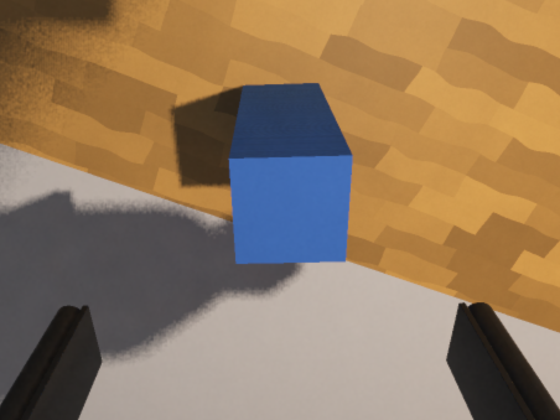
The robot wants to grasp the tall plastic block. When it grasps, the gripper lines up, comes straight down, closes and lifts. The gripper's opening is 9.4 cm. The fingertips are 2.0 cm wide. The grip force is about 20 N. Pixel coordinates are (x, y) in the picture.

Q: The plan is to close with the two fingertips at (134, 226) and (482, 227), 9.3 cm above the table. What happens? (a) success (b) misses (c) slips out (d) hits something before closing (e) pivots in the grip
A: b
